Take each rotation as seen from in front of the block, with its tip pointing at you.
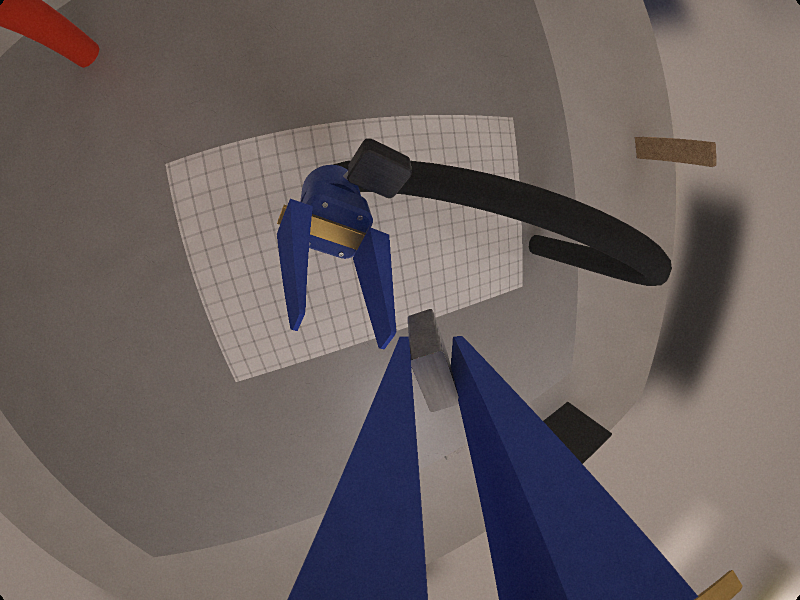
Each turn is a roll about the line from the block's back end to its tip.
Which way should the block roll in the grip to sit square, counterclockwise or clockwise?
Counterclockwise

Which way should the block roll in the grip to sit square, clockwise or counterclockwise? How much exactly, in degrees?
Counterclockwise, 20 degrees
